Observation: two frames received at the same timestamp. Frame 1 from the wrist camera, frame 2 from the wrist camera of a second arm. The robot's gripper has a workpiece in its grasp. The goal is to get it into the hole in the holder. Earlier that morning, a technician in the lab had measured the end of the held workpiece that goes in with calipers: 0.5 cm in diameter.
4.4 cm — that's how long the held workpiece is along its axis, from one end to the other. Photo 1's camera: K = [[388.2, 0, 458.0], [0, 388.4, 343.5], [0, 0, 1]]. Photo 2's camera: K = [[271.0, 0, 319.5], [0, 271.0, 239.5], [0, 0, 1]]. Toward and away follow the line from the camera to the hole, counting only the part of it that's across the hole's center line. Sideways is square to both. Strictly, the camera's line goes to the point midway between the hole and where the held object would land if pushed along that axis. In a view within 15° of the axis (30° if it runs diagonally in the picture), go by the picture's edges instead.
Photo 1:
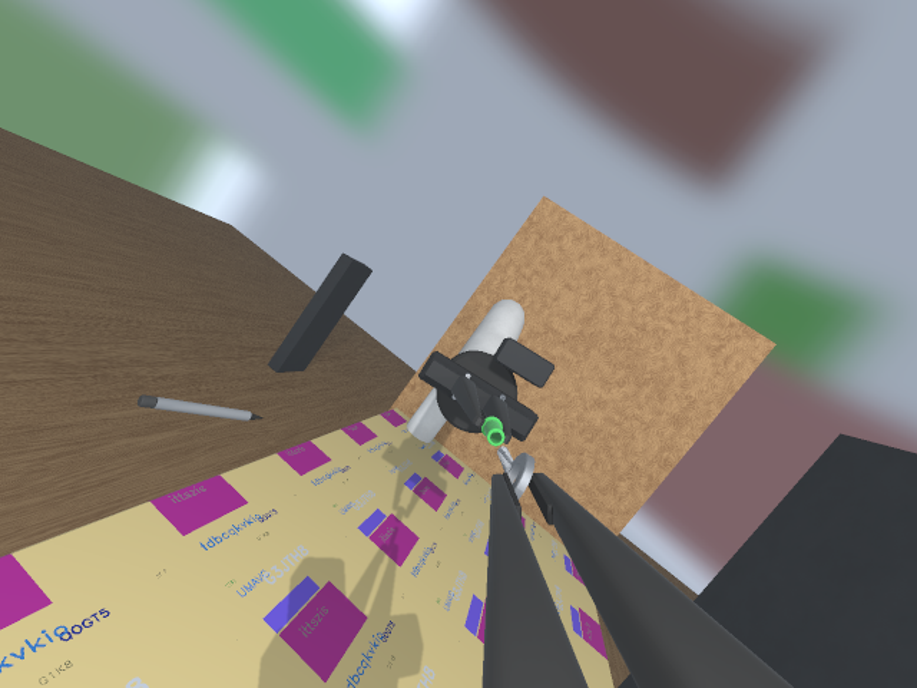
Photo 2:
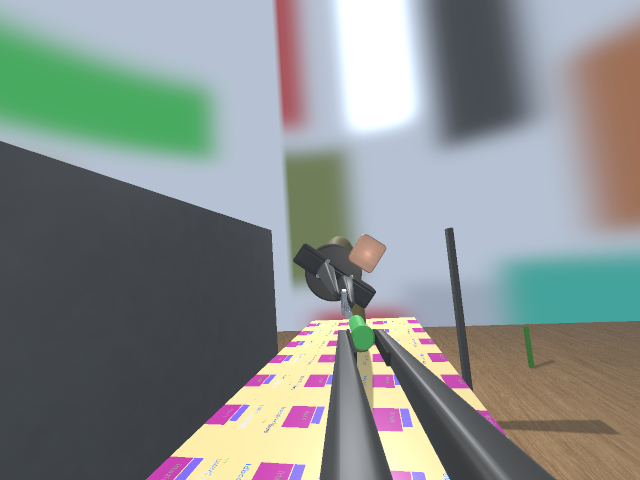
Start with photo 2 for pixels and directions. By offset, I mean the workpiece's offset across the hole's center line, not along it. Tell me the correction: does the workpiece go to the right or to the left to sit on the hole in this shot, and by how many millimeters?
To the right, 2.3 millimeters
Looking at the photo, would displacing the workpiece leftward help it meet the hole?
No
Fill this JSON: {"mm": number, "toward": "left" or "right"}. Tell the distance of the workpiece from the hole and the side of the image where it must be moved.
{"mm": 2.3, "toward": "right"}
